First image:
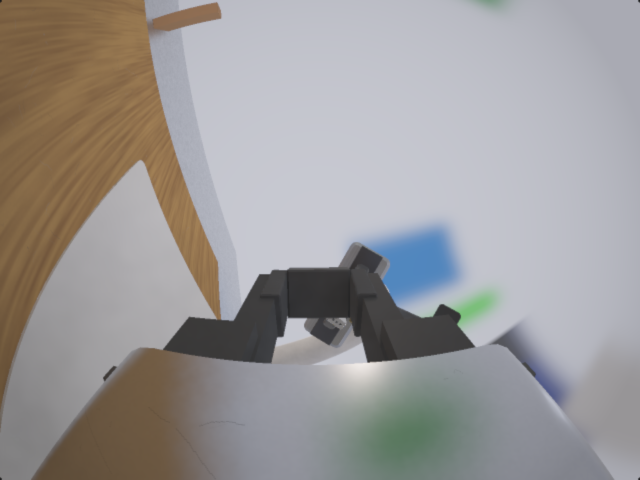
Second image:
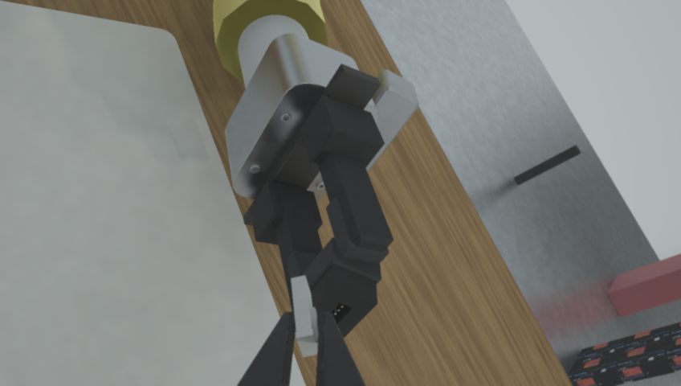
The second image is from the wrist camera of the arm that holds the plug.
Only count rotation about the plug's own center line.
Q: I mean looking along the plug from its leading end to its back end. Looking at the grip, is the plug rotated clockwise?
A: yes
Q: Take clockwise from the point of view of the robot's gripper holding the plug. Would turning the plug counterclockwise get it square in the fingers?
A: no
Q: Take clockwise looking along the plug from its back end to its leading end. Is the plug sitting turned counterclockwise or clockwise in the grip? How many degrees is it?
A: counterclockwise, 8°
